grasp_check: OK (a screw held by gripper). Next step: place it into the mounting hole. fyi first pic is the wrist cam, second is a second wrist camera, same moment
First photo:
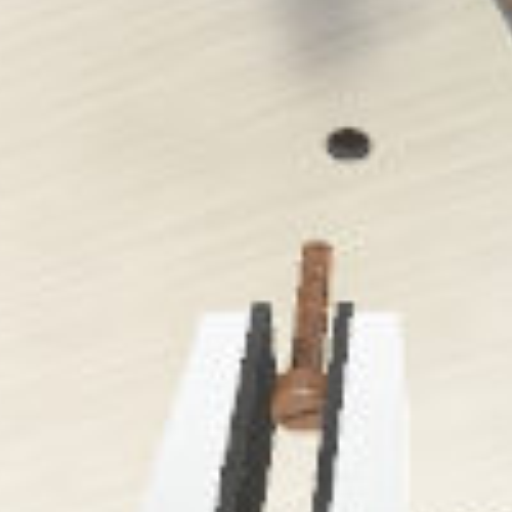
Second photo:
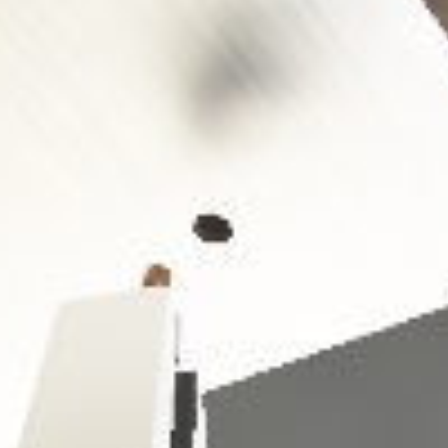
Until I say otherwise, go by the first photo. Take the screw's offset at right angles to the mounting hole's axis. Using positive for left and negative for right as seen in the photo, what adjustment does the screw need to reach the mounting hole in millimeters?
-2 mm

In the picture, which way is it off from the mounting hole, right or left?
left

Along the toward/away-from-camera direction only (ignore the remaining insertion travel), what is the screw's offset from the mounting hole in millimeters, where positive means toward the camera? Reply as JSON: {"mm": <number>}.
{"mm": -3}

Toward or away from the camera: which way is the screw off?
Away from the camera

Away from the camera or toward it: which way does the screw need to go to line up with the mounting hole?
toward
